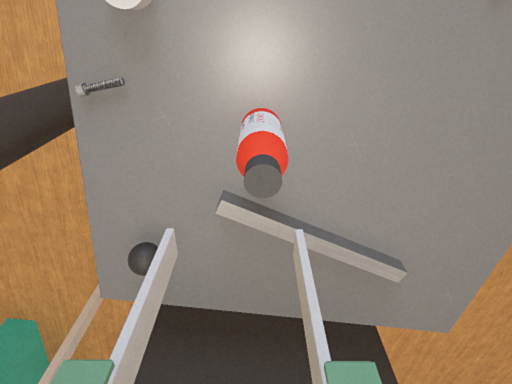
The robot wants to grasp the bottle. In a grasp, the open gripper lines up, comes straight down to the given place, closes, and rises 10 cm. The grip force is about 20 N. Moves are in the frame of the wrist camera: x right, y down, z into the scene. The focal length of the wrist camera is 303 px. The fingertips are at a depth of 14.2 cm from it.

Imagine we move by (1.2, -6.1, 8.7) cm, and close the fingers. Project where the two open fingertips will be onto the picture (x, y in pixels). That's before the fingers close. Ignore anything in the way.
(221, 142) and (294, 142)

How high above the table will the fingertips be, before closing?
10.3 cm

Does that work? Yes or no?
No

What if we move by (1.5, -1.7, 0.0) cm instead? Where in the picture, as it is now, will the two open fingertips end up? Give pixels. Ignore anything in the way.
(209, 204) and (326, 205)

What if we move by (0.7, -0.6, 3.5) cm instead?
(204, 220) and (298, 220)

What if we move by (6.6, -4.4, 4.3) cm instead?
(303, 156) and (393, 157)

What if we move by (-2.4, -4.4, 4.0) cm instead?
(153, 156) and (245, 157)
